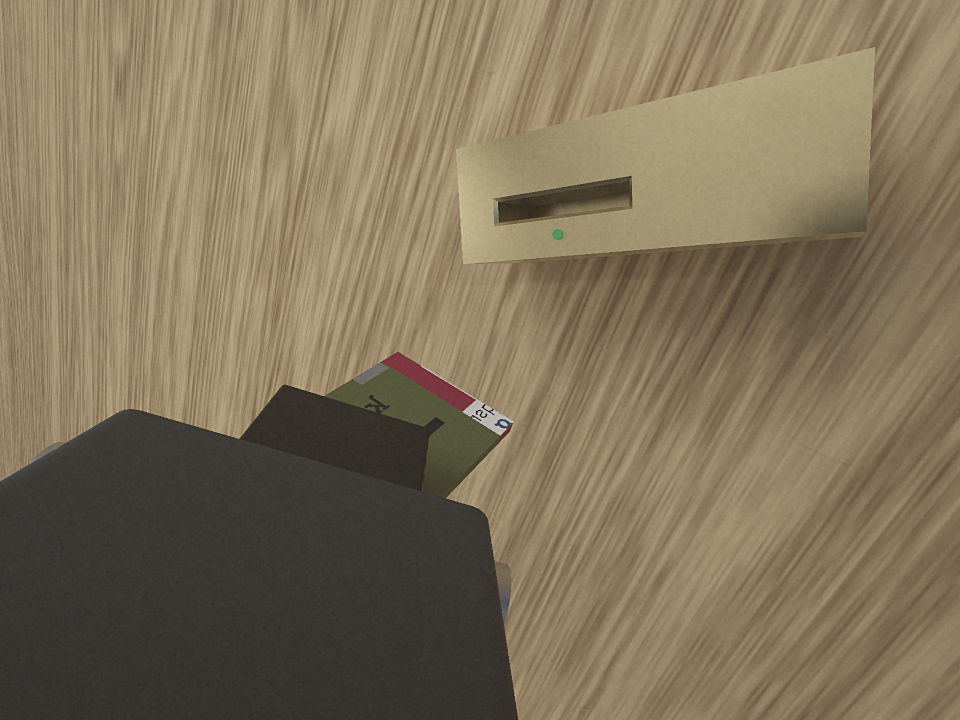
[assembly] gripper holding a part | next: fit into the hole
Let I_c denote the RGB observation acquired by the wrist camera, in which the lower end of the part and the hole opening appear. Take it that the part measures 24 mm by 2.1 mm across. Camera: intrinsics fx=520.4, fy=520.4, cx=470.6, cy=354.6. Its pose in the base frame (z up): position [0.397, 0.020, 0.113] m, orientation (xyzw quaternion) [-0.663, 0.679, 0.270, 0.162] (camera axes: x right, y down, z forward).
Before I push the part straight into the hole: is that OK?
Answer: Not yet. Tilt the part's rear end 14 degrees up in the image, pivoting on its leading end. Turn it 28 degrees counterclockwise, as seen from its rear end. Move the part 30.0 mm up in the image and 12.2 mm towards the camera. Then guide it straight in.

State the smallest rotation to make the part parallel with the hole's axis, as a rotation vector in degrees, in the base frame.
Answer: [0, 14, 0]

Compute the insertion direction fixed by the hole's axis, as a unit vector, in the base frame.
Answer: [0.00, 0.00, -1.00]

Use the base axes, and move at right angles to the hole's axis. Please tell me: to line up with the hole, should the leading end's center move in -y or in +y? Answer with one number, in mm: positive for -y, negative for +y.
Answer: 10.7

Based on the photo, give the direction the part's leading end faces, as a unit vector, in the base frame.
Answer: [0.25, 0.01, -0.97]

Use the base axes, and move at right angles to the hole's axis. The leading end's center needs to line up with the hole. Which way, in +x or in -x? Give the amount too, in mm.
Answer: 30.5 mm +x

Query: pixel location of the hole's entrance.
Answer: (557, 203)

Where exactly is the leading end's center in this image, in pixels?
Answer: (452, 389)

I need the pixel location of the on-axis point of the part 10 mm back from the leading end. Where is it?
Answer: (416, 417)

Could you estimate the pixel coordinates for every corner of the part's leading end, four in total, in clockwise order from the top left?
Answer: (398, 351), (514, 421), (511, 430), (397, 360)

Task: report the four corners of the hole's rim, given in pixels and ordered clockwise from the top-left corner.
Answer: (495, 201), (627, 180), (628, 205), (497, 222)

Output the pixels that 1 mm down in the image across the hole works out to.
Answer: 5.7

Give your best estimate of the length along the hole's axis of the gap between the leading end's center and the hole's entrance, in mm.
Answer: 20.5

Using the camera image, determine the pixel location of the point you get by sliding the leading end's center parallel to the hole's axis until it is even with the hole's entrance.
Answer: (515, 368)
